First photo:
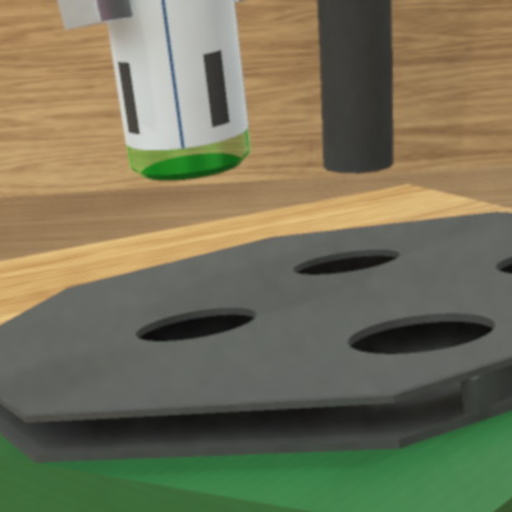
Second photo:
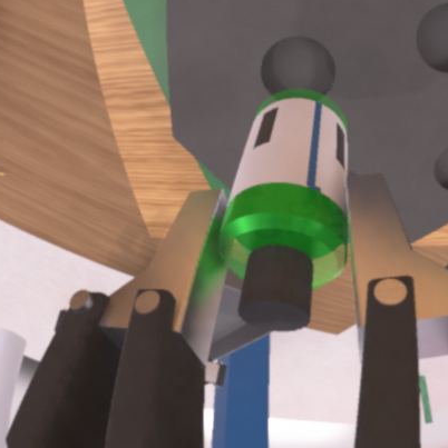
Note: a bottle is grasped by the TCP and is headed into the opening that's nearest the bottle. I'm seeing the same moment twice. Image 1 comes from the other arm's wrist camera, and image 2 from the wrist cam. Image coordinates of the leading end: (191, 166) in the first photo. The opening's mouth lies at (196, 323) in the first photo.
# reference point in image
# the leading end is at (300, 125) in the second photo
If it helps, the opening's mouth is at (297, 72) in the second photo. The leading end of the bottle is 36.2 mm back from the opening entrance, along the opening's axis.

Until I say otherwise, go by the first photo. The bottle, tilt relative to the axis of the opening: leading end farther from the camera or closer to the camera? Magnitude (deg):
Farther, 8.5°
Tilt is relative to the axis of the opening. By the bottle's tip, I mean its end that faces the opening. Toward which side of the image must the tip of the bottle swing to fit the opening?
Right
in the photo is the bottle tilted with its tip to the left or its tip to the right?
left
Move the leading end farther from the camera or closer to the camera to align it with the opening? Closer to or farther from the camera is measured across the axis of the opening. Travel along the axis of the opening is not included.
Farther
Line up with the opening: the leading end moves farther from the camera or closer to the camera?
Farther
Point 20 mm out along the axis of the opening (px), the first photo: (181, 239)
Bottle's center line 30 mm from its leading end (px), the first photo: (172, 28)
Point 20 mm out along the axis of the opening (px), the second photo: (294, 90)
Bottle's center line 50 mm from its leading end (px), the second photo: (280, 268)
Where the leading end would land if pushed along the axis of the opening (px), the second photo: (305, 84)
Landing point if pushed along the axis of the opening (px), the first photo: (217, 323)
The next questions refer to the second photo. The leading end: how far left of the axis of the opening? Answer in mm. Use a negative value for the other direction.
-3.5
